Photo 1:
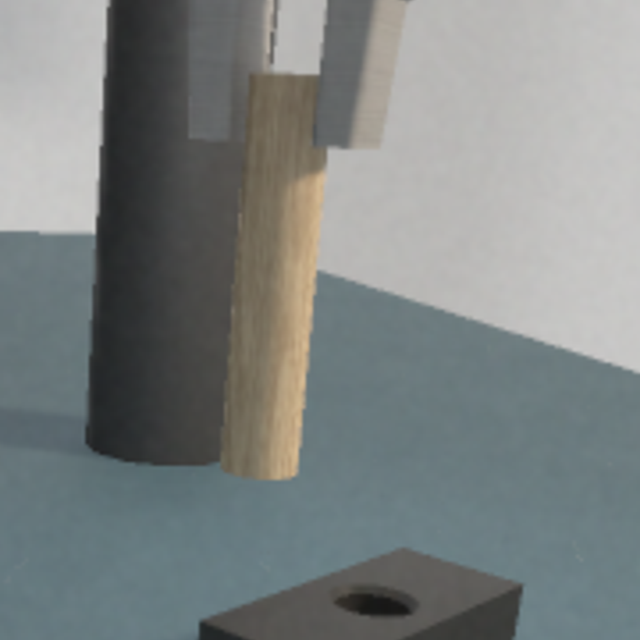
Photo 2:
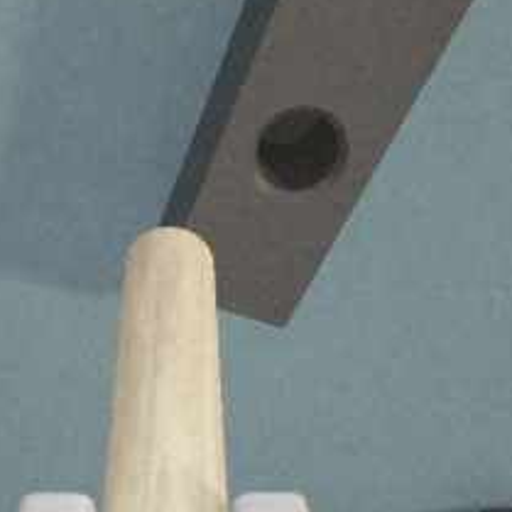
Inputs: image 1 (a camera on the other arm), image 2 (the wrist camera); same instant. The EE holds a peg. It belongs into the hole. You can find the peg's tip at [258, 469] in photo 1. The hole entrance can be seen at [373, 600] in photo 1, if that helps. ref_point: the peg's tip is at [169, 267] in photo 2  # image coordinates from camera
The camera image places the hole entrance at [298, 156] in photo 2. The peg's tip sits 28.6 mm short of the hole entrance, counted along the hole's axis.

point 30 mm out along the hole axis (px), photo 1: [390, 474]
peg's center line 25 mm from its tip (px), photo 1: [267, 358]
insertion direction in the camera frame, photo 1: [-0.05, 0.94, 0.34]
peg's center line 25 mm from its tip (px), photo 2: [167, 345]
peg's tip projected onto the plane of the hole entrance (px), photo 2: [168, 196]
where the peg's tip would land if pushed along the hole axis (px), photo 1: [246, 588]
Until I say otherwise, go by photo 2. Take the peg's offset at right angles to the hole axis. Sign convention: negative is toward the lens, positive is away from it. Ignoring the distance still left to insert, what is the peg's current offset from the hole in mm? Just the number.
3.8
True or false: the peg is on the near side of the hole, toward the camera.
False
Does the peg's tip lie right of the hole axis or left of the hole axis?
left
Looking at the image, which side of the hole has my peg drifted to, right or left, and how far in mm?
Left, 28.9 mm
